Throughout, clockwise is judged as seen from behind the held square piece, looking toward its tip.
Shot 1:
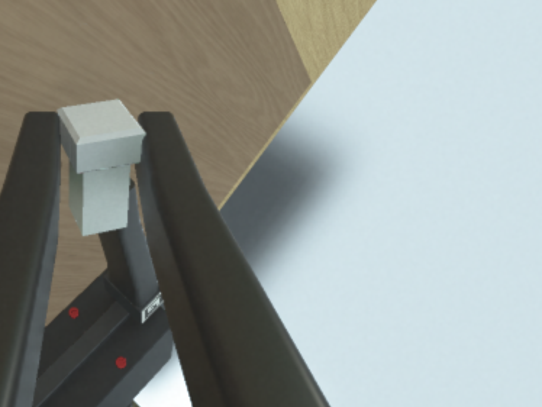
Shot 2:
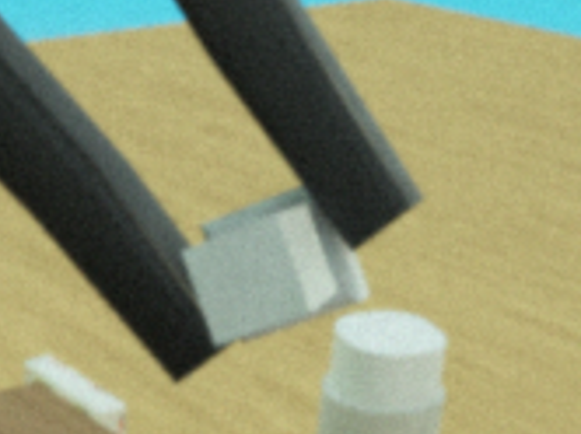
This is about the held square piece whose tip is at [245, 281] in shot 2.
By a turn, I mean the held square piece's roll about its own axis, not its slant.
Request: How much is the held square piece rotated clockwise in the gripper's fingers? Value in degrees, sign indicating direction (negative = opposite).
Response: -17
